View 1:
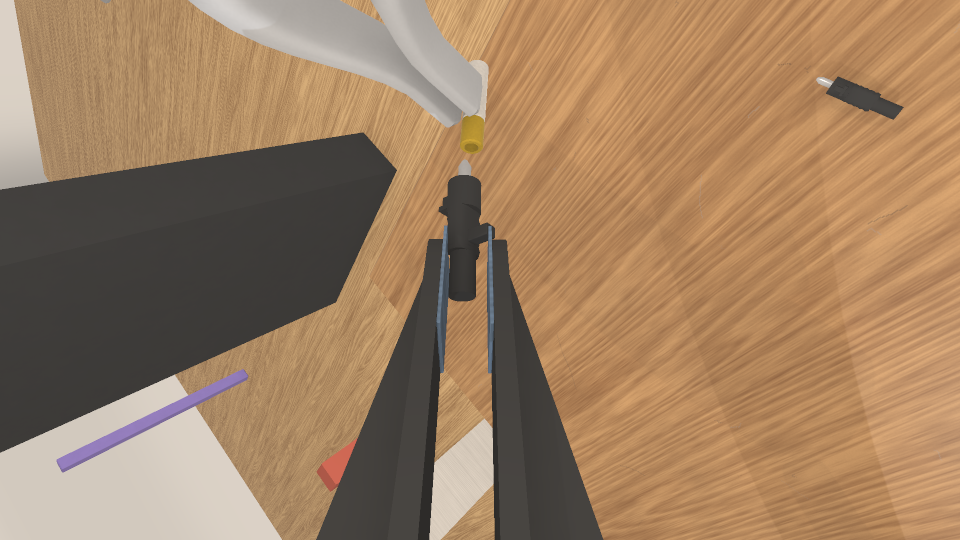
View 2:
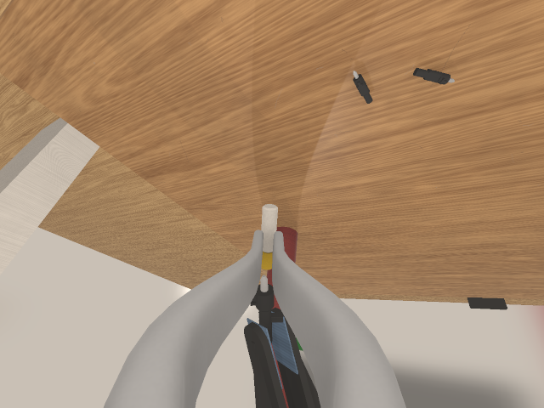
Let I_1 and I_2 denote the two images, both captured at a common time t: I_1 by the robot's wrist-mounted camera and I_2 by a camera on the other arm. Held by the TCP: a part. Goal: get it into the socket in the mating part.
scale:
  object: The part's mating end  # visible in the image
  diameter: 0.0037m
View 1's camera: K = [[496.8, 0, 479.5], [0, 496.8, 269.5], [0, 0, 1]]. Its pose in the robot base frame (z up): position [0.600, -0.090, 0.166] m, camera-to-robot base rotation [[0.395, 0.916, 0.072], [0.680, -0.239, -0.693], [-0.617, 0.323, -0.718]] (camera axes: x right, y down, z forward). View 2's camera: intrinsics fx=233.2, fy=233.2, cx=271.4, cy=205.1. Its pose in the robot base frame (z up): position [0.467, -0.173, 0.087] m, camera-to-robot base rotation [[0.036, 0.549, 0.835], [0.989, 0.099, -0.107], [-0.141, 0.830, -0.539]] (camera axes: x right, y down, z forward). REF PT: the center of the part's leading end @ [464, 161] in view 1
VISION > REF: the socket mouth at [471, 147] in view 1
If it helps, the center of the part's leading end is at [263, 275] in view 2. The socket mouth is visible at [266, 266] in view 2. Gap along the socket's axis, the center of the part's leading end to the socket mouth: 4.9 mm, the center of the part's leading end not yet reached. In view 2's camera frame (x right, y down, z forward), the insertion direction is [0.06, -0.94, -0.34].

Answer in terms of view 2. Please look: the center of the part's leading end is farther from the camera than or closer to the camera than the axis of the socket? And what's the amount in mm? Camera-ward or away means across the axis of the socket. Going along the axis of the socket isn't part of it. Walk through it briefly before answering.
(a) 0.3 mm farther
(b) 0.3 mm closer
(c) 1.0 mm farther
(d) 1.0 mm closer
View 2: leading end at [263, 275], socket at [266, 266]
View 1: leading end at [464, 161], socket at [471, 147]
Let g be the gap along the axis, d the offset away from view 2's camera, and s the offset to the right in view 2
s ≈ -1.1 mm
In view 2 it looks 4.6 mm out along the axis: 0.83 g - 0.56 d = 4.6
In view 1 it looks 4.0 mm out along the axis: 0.81 g + 0.43 d - 0.4 s = 4.0
Solving: g = 4.9 mm, d = -1.0 mm
So: d
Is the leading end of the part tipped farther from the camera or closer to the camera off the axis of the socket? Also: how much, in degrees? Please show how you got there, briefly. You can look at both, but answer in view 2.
Leading end at [263, 275]
30 mm back along its center line: [265, 323]
If it were straight, that would be at [261, 323]
The difference has a component of 0.0 px farther from the camera
At about 1.54 px/mm, that's 0.0 / 1.54 = 0.0 mm
Its rear end leans asin(0.0 / 30) = 0° that way
So: 0 degrees
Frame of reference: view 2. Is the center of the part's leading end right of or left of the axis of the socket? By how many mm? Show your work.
Leading end at [263, 275], socket at [266, 266]
Gap along the axis ≈ 4.9 mm
Pushed straight in, it lands at [264, 267]
Its miss has a component of 2.3 px left
Scale that way ≈ 2.08 px/mm
Offset = 2.3 / 2.08 = 1.1 mm
So: 1.1 mm left
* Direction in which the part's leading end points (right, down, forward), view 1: [0.00, -0.91, 0.42]
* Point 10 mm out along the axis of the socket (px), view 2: [265, 283]
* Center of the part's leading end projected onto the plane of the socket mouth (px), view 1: [466, 147]
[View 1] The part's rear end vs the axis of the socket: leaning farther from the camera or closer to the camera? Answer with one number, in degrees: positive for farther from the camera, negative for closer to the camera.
-3
